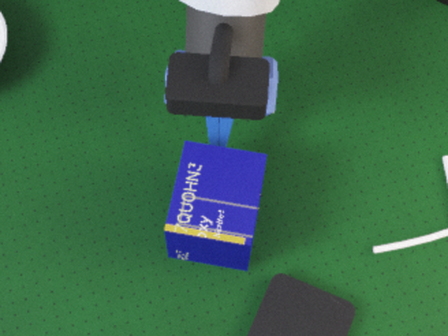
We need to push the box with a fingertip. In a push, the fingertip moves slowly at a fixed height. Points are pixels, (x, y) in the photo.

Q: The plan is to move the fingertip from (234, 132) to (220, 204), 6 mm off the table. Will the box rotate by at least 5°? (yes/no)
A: no
